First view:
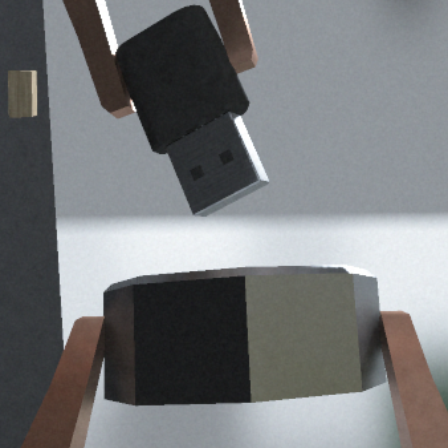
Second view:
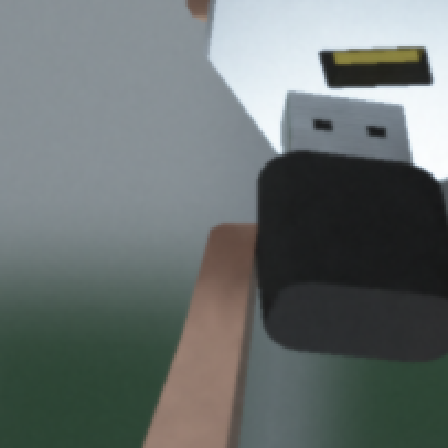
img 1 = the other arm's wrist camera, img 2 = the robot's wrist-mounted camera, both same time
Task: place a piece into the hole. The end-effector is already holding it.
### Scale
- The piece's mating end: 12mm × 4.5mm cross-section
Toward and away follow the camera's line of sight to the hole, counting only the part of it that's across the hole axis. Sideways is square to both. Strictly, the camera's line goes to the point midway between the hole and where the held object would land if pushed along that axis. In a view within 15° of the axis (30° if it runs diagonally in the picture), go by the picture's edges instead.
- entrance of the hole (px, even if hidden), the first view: [236, 278]
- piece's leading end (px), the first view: [232, 199]
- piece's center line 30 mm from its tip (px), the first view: [160, 32]
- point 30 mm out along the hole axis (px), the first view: [226, 86]
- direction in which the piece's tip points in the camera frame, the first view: [0.40, 0.88, -0.26]
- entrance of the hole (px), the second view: [375, 67]
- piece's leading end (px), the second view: [341, 114]
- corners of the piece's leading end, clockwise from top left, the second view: [287, 88], [404, 103], [395, 139], [279, 125]
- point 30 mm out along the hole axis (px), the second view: [285, 243]
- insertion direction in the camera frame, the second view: [0.28, -0.45, 0.85]
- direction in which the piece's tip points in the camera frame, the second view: [-0.07, -0.45, 0.89]
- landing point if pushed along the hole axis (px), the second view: [373, 55]
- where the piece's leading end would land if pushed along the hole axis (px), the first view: [235, 277]

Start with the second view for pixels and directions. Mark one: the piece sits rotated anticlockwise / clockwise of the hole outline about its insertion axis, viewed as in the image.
clockwise

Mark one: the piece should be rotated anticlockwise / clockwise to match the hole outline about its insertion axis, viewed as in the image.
anticlockwise

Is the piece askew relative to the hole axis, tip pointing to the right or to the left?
left

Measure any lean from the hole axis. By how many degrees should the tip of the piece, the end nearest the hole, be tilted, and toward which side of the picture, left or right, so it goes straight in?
18.4° to the right

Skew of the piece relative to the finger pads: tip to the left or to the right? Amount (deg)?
left, 5.2°

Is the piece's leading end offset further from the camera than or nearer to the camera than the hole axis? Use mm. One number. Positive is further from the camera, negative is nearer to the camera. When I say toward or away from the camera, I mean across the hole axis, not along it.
-1

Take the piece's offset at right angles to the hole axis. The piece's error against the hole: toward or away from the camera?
Toward

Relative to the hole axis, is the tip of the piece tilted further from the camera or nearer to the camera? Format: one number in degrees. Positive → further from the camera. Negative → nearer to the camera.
9.0

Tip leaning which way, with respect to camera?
Away from the camera.

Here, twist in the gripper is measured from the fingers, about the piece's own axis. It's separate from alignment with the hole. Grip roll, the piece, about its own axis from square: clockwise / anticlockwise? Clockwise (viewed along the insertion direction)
clockwise

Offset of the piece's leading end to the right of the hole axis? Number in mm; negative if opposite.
-1

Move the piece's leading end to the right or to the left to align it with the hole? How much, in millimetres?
right, 1 mm

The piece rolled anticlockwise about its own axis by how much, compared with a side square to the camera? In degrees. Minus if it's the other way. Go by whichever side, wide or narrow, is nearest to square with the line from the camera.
-15.8

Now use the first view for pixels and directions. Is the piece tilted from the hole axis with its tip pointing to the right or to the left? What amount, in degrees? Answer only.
right, 20.1°
